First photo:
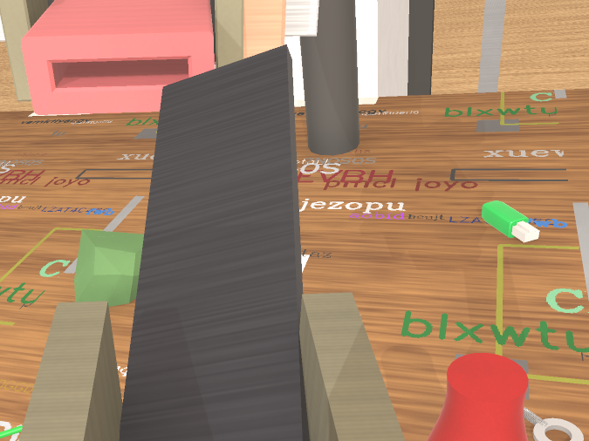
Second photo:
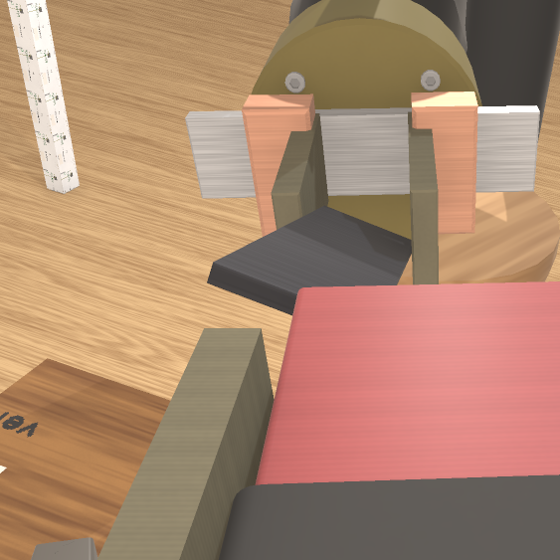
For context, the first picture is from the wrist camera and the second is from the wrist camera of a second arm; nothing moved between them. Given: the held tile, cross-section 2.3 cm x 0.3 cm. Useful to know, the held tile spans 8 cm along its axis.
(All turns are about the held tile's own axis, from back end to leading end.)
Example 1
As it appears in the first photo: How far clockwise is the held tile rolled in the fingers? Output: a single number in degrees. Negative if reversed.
-22
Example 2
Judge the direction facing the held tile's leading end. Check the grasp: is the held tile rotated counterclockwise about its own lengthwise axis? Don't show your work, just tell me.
No
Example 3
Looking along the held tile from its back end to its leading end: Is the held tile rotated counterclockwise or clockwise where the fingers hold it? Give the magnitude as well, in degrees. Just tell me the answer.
Counterclockwise, 22°
